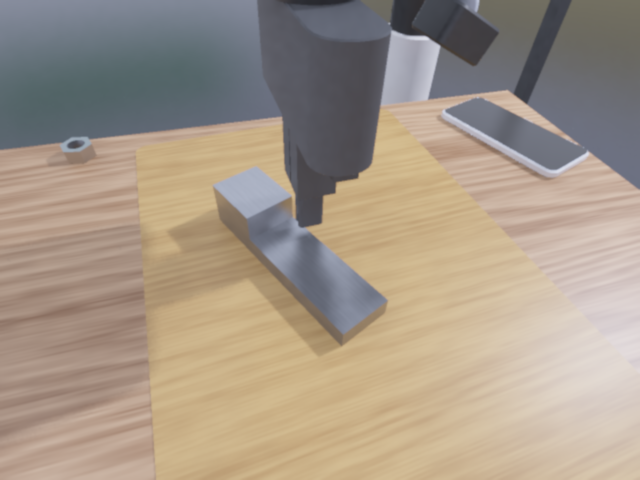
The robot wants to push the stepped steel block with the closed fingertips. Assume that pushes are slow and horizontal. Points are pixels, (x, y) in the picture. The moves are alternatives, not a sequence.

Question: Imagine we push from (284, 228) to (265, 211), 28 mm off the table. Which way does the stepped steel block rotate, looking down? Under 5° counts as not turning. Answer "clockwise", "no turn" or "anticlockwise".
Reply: no turn

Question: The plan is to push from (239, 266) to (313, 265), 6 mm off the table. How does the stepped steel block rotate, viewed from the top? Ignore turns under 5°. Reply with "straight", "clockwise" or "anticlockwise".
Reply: anticlockwise

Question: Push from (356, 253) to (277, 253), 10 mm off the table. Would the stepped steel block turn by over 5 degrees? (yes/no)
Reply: yes

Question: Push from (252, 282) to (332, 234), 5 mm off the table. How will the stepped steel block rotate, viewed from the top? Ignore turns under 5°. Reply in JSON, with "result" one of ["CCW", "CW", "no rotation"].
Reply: {"result": "CCW"}

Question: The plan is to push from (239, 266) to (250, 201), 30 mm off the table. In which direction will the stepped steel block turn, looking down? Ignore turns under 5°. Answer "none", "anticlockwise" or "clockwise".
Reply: clockwise

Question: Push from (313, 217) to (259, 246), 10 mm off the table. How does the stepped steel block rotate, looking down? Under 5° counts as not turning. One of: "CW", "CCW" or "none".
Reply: CCW

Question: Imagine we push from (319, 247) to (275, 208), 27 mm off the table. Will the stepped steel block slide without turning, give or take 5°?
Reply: Yes.

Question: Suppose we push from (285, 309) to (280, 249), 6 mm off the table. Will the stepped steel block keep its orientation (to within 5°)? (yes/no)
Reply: no

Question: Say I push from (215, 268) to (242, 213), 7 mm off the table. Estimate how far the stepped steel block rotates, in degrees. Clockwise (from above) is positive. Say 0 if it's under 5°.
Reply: 18

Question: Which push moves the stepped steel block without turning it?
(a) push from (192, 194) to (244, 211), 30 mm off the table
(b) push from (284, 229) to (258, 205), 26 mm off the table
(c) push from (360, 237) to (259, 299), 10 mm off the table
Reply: (b)
